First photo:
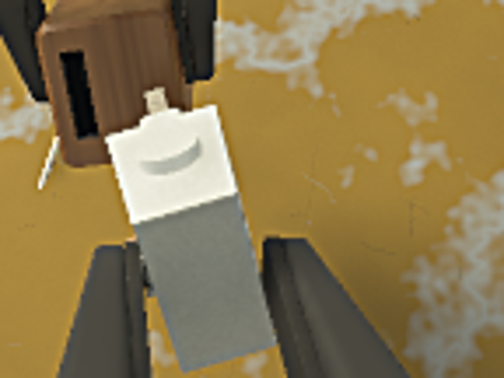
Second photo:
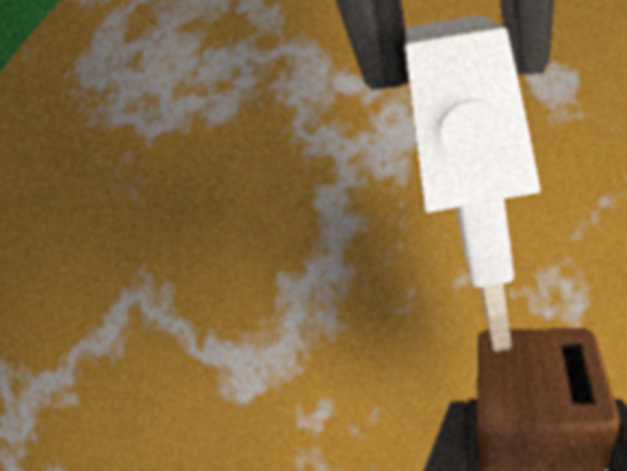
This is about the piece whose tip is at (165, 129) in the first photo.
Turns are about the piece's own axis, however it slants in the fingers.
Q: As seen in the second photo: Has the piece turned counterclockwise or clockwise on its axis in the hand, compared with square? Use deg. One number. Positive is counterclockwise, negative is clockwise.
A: 16
